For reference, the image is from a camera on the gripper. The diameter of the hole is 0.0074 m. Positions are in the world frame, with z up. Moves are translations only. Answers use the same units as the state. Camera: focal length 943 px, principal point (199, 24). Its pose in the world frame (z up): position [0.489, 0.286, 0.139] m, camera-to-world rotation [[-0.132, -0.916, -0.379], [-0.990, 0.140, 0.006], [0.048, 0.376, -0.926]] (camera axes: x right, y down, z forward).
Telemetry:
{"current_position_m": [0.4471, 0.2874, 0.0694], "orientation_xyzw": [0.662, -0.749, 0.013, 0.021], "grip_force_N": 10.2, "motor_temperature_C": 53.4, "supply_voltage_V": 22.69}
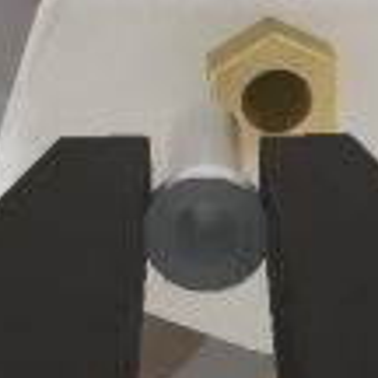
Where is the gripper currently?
[0.4471, 0.2874, 0.0694]

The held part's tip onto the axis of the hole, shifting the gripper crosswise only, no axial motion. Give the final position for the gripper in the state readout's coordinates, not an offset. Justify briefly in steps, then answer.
Now at [0.4471, 0.2874, 0.0694]
Move by [-0.0008, -0.0076, 0.0000]
x: 0.4471 - 0.0008 = 0.4463
y: 0.2874 - 0.0076 = 0.2798
z: 0.0694 + 0.0000 = 0.0694
Final answer: [0.4463, 0.2798, 0.0694]

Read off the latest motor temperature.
53.4 C
